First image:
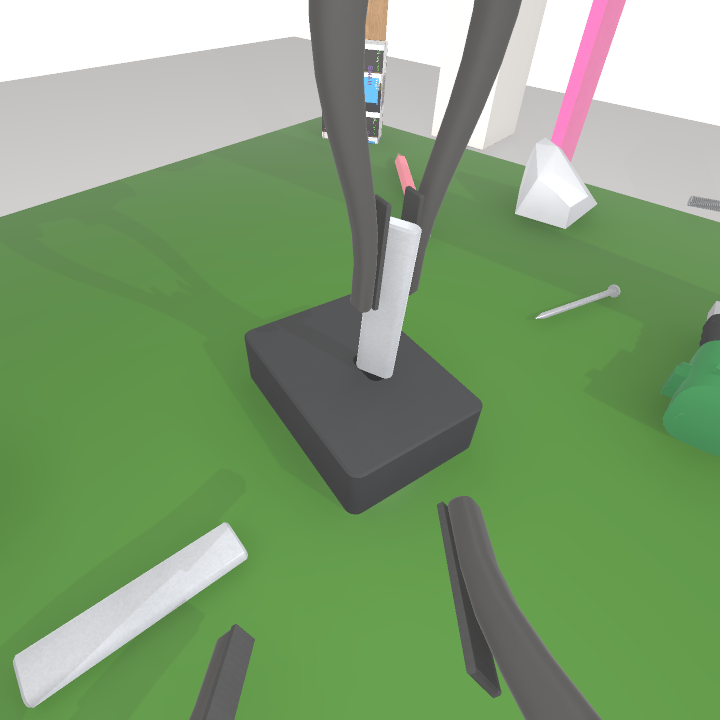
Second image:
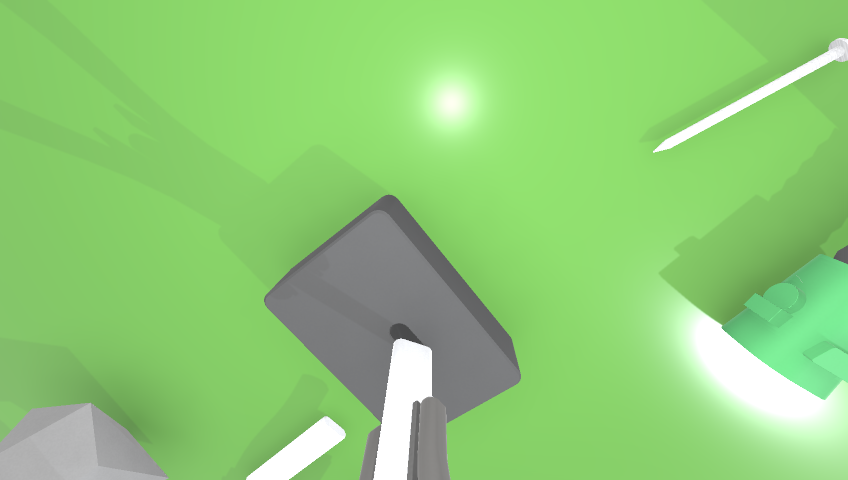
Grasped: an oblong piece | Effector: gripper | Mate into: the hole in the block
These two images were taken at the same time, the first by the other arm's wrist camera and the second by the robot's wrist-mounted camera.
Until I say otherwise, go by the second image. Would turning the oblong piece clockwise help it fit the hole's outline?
Yes.

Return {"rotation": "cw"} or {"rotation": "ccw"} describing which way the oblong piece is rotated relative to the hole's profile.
{"rotation": "ccw"}

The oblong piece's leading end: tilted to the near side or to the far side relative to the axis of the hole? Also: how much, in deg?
0.8° to the near side

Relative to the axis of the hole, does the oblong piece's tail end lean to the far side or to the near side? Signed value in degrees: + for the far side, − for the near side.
0.8

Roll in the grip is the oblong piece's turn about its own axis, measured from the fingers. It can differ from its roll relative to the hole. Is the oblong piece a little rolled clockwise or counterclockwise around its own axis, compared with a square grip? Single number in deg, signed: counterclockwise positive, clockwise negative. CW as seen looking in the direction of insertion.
31.2

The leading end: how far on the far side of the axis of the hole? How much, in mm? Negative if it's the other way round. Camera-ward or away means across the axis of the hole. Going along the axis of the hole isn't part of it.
2.0

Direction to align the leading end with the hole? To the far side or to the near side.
near side

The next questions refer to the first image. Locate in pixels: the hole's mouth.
(369, 366)

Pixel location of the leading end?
(374, 370)

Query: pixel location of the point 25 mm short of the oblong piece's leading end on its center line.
(382, 321)

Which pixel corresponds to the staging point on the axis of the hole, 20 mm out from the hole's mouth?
(372, 327)

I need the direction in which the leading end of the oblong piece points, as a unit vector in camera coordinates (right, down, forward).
[-0.09, 0.71, 0.70]

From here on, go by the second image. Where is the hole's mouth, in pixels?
(407, 341)

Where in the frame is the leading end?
(412, 347)

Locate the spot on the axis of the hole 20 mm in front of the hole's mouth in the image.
(400, 376)

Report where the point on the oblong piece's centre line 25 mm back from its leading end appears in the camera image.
(409, 396)

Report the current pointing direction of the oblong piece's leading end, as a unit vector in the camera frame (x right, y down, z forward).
[0.02, -0.36, 0.93]

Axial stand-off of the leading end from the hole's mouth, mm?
0.5 mm

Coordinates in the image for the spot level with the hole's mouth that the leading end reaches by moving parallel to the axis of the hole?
(412, 346)

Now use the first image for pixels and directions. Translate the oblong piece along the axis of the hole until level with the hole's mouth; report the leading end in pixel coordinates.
(374, 371)

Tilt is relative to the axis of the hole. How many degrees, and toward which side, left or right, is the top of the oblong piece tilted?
3.0 degrees, right

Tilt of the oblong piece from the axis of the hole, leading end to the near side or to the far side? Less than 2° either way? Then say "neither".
neither
